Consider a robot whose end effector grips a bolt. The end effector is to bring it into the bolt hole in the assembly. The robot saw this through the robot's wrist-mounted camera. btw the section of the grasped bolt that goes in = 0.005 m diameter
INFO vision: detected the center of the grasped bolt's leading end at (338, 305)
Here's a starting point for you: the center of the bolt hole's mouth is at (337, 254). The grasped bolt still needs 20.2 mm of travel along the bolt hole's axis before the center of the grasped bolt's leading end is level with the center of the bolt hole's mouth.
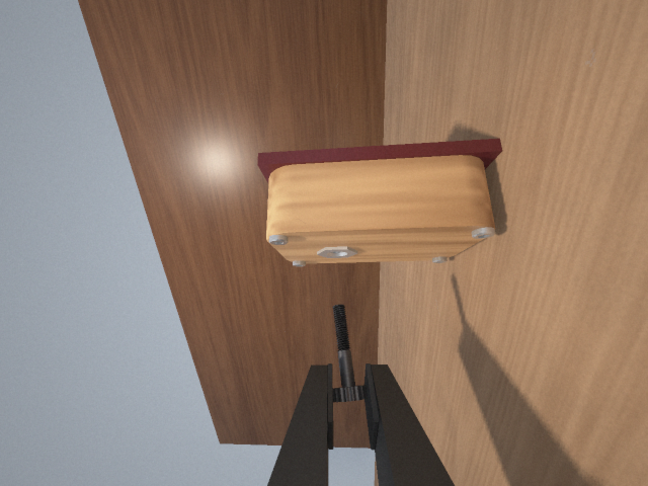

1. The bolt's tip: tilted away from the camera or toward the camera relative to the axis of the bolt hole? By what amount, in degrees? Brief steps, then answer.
If it were straight, the bolt would be seen about 88° from end-on
It's seen about 76° from end-on
Its rear end leans 88 - 76 = 12° toward the camera, so its tip points away from the camera
Answer: away, 12°

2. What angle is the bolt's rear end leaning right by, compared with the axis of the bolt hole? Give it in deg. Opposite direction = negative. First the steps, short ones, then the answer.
Tip at (338, 305)
30 mm back along its center line: (349, 392)
If it were straight, that would be at (340, 390)
The difference has a component of 8.4 px right
At about 2.84 px/mm, that's 8.4 / 2.84 = 3.0 mm
Its rear end leans asin(3.0 / 30) = 6° that way, so its tip points left
Answer: 6

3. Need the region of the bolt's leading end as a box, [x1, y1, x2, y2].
[332, 304, 344, 307]

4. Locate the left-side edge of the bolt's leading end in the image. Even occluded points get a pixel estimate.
(332, 306)

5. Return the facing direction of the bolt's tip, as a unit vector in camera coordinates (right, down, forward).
[-0.10, -0.89, 0.45]

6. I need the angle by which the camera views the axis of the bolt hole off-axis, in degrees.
76°

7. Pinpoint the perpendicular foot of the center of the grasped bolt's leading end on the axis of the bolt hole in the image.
(338, 305)

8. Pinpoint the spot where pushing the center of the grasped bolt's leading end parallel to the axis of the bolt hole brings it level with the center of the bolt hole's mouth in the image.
(337, 255)
